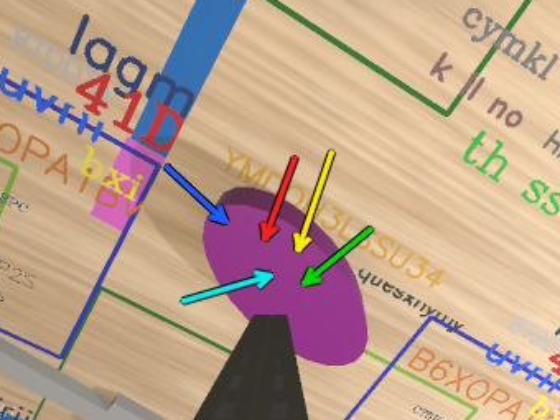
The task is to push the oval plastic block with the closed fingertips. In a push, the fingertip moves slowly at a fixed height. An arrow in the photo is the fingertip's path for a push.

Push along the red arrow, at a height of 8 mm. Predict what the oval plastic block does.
It slides, and turns counterclockwise by about 20° (seen from above).
